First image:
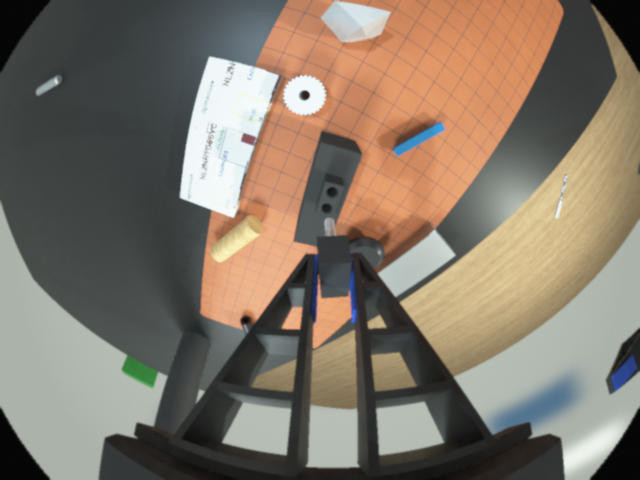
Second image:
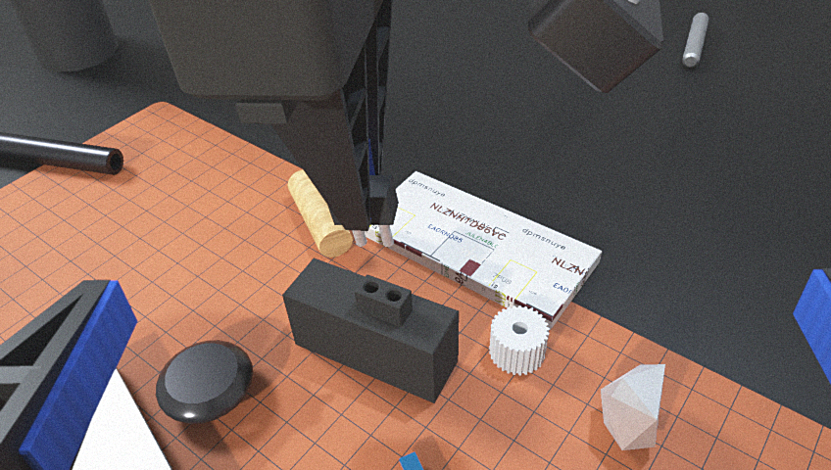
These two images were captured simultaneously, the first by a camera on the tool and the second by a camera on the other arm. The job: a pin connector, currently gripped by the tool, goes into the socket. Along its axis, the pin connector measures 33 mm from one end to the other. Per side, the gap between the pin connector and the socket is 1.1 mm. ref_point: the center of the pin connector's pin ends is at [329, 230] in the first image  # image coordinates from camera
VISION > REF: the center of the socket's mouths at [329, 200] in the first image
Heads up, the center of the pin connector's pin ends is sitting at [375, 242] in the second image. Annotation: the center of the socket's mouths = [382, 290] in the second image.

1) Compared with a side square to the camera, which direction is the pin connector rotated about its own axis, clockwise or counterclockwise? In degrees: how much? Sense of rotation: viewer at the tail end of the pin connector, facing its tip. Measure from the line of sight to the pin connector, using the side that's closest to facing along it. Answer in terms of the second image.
22.7 degrees clockwise
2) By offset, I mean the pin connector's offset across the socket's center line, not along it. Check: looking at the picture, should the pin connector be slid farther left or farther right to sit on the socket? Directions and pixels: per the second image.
Farther right
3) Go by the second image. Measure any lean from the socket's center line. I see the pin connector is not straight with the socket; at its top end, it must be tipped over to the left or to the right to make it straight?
It must be tipped to the right.
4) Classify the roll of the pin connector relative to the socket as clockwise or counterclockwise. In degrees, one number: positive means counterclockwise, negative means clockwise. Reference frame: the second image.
18.2
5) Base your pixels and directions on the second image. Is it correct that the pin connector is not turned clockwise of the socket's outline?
Yes
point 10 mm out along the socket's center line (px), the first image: [329, 208]
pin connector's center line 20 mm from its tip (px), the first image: [332, 259]
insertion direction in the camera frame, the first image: [0.02, -0.61, 0.79]
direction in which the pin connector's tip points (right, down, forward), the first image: [-0.04, -0.69, 0.72]
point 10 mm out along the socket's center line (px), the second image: [381, 275]
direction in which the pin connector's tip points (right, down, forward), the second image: [0.15, 0.68, 0.71]
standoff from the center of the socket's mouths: 30.5 mm
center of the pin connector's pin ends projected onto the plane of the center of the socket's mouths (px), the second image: [380, 289]
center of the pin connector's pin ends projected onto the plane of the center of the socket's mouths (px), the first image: [328, 202]
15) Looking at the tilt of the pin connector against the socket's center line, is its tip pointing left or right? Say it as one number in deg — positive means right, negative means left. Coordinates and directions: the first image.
-3.2
